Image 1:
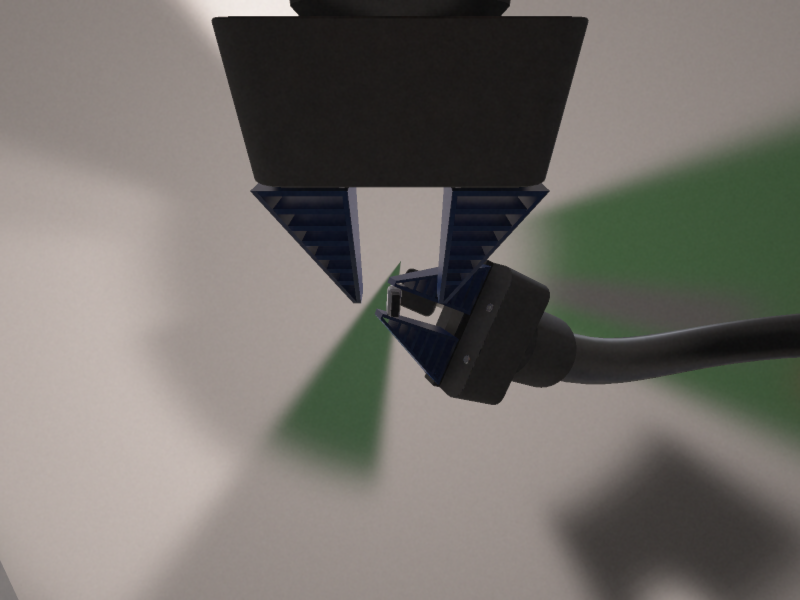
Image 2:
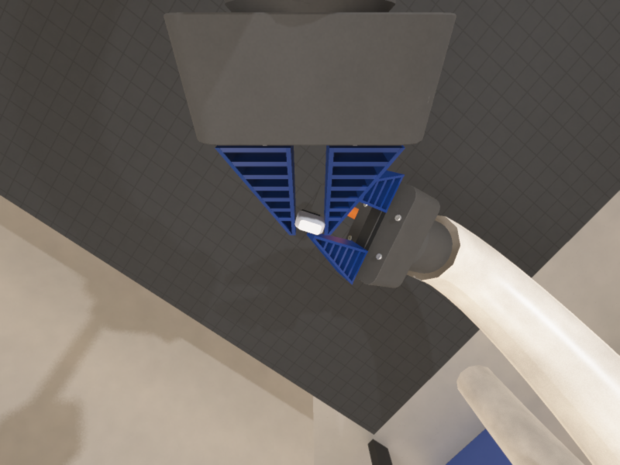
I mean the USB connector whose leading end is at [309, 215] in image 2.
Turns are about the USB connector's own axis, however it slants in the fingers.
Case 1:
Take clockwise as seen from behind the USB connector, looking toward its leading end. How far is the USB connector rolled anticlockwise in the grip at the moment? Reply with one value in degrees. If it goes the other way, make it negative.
-18
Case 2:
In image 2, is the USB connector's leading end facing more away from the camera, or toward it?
Away
